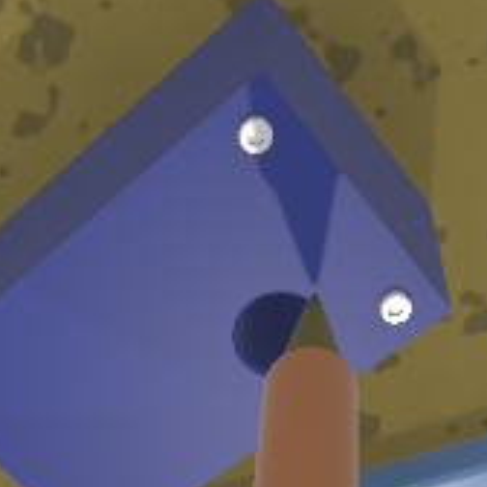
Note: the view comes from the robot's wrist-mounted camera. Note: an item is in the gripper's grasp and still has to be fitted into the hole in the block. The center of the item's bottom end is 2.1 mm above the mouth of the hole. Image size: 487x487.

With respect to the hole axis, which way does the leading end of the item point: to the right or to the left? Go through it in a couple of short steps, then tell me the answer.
Leading end at [314, 297]
30 mm back along its center line: [309, 406]
If it were straight, that would be at [319, 412]
The difference has a component of 10.0 px to the left
At about 8.46 px/mm, that's 10.0 / 8.46 = 1.2 mm
Its rear end leans asin(1.2 / 30) = 2° that way, so its leading end points to the right
Final answer: Right

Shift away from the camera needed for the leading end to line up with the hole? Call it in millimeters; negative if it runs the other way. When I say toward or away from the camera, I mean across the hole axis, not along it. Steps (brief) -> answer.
Leading end at [314, 297], hole at [280, 336]
Gap along the axis ≈ 2.1 mm
Pushed straight in, it lands at [314, 290]
Its miss has a component of 44.5 px nearer to the camera
Scale that way ≈ 6.71 px/mm
Offset = 44.5 / 6.71 = 6.6 mm
Final answer: +6.6

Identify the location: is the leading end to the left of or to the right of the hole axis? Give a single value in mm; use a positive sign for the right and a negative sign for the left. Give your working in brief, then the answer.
Leading end at [314, 297], hole at [280, 336]
Gap along the axis ≈ 2.1 mm
Pushed straight in, it lands at [314, 290]
Its miss has a component of 35.1 px to the right
Scale that way ≈ 7.27 px/mm
Offset = 35.1 / 7.27 = 4.8 mm
Final answer: +4.8
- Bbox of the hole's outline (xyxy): [237, 295, 323, 374]
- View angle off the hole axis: 28°
